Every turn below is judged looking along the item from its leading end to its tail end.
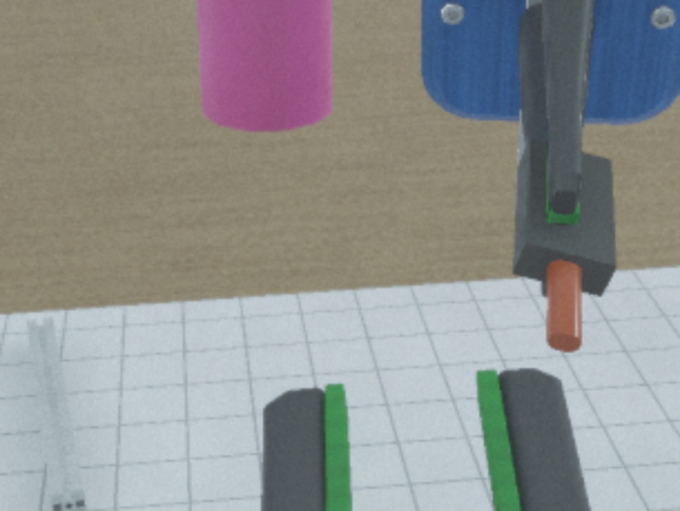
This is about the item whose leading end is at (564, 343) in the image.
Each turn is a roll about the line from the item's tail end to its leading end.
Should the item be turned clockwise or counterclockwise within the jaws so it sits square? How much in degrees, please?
Counterclockwise, 15°
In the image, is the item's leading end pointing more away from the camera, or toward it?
Toward
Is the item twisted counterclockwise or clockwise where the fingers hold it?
Clockwise
